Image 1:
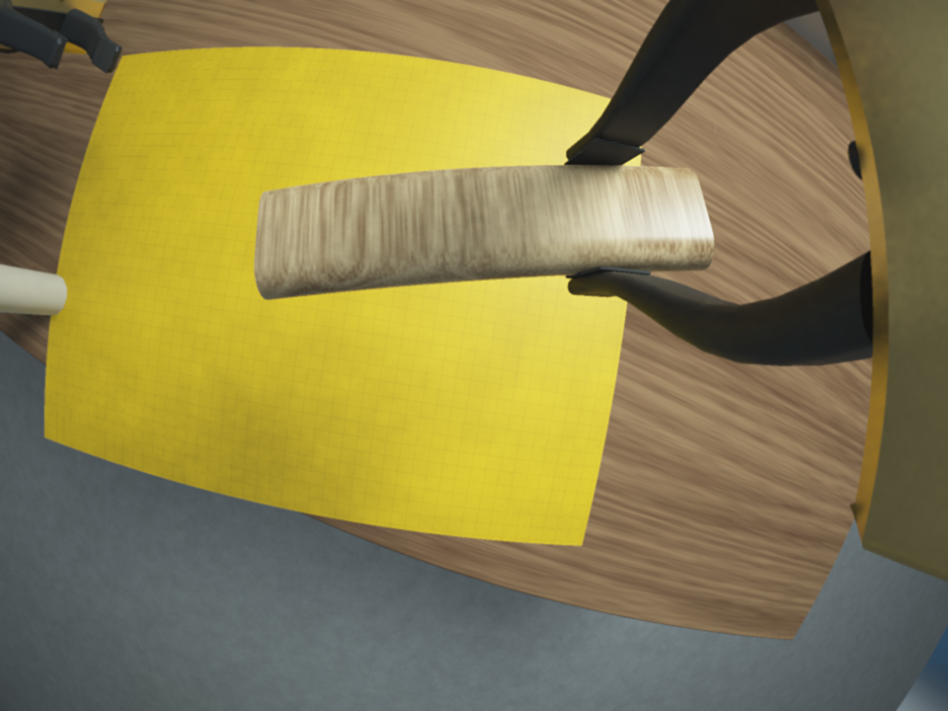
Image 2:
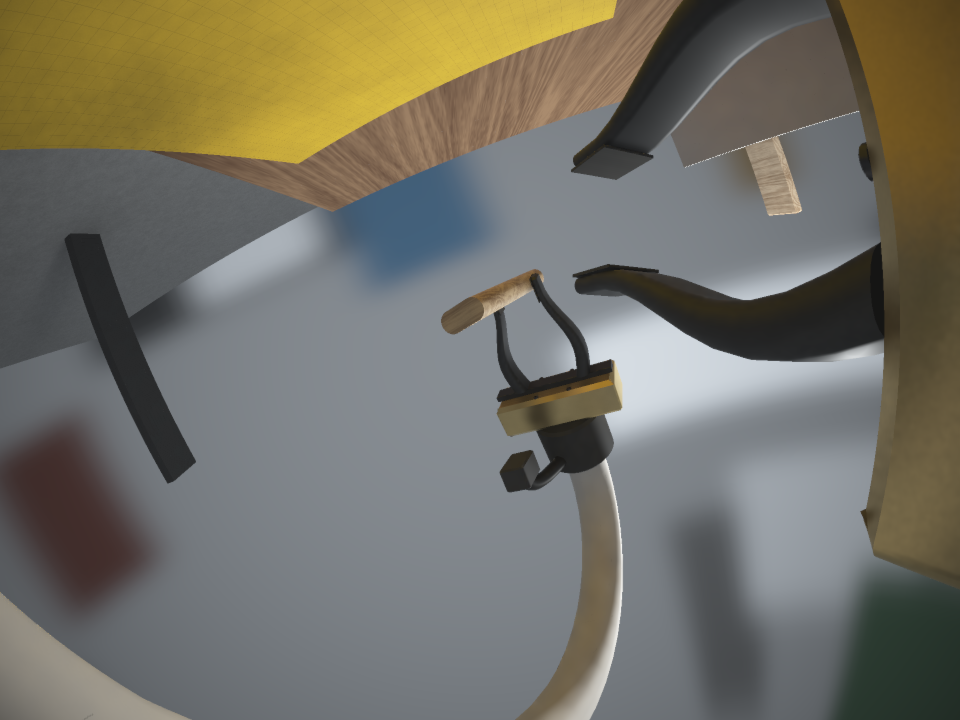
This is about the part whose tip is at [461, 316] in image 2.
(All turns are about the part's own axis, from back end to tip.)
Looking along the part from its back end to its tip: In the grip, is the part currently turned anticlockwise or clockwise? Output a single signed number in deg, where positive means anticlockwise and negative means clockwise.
-12

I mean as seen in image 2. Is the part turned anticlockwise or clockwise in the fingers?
anticlockwise

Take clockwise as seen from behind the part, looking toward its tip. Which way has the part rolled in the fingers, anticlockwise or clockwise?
clockwise
